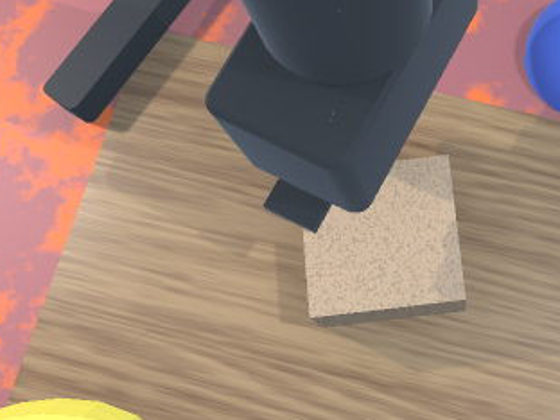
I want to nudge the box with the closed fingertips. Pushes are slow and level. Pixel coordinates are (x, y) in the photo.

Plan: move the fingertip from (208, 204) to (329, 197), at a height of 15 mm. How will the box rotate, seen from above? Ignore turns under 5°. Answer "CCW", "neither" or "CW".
CW

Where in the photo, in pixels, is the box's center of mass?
(384, 243)

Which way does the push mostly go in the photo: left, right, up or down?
right
